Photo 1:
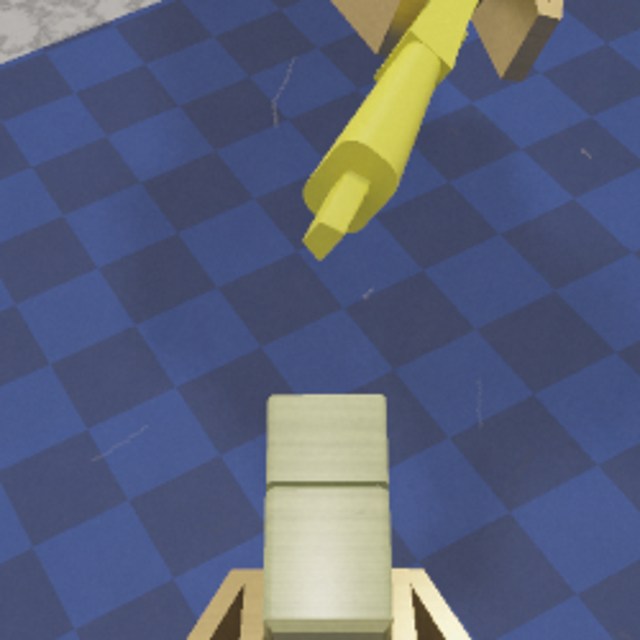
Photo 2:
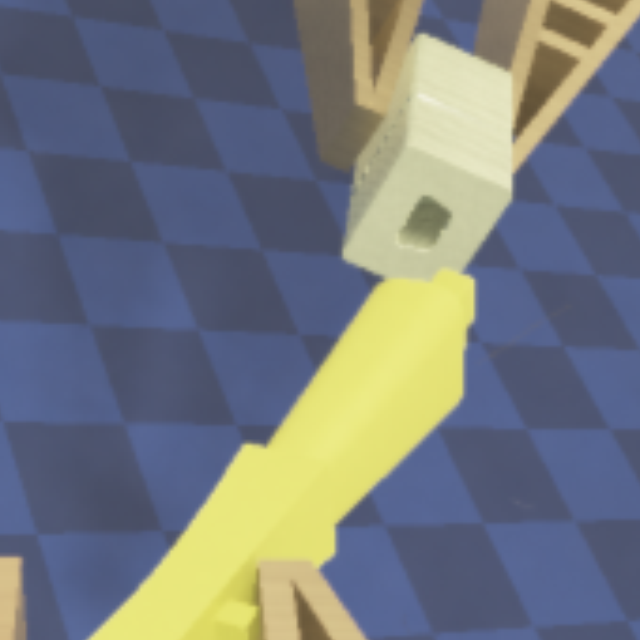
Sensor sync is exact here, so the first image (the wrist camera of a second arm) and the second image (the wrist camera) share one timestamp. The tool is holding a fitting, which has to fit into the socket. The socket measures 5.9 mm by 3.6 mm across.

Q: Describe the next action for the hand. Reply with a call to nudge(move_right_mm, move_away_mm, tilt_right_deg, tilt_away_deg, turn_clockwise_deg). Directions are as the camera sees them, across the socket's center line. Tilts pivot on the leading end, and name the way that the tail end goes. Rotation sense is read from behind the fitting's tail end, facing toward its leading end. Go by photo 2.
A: nudge(-3.2, 5.4, 21, 5, 31)
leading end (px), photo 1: (321, 239)
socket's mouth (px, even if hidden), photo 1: (326, 434)
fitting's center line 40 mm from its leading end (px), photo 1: (435, 30)
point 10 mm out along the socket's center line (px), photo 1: (325, 355)
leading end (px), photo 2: (457, 297)
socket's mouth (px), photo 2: (424, 225)
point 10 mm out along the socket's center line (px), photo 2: (420, 285)
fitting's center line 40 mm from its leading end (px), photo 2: (226, 575)
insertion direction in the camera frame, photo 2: [0.21, -0.72, 0.66]
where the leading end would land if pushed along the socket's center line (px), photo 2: (463, 174)
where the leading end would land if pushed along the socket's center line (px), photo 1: (322, 397)

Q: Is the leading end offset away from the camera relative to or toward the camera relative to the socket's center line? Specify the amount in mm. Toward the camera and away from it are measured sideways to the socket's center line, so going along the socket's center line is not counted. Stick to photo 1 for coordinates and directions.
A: toward, 6.3 mm

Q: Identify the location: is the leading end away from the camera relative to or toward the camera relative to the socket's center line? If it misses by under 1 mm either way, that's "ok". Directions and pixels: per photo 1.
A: toward
